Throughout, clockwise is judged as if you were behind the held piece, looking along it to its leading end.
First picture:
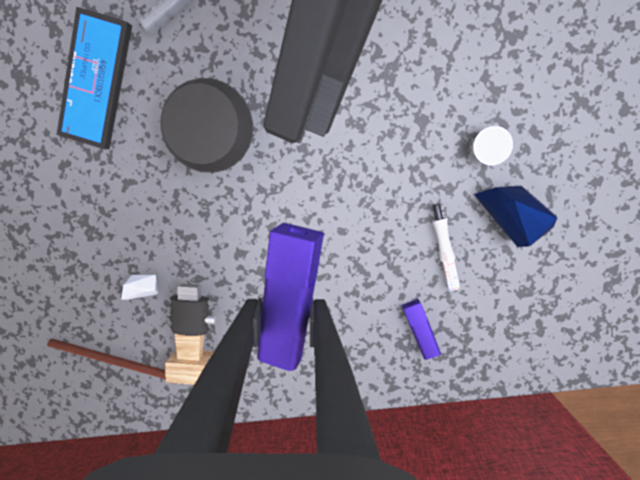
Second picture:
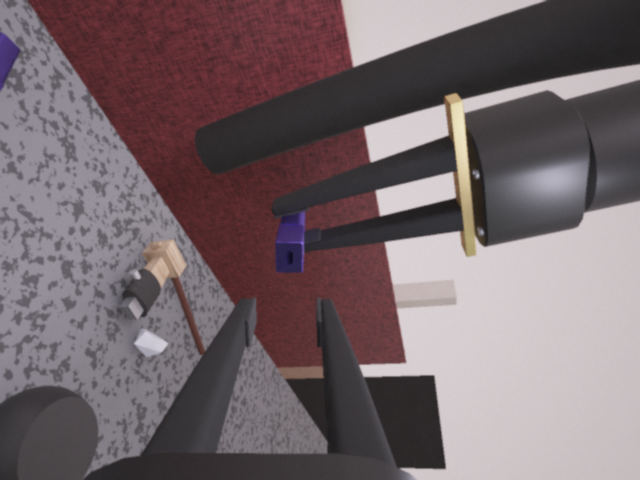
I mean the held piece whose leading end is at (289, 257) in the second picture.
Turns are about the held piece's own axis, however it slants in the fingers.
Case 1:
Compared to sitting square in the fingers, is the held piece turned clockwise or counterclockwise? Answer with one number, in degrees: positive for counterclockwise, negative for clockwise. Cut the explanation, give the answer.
18.3
